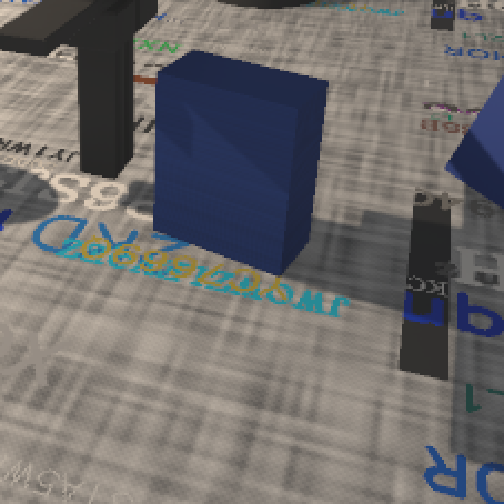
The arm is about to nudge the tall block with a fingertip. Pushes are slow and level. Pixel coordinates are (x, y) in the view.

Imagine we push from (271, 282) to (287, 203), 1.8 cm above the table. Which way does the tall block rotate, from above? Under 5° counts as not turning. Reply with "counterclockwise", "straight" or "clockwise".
counterclockwise

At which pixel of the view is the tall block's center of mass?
(235, 160)

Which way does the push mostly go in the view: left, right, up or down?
up
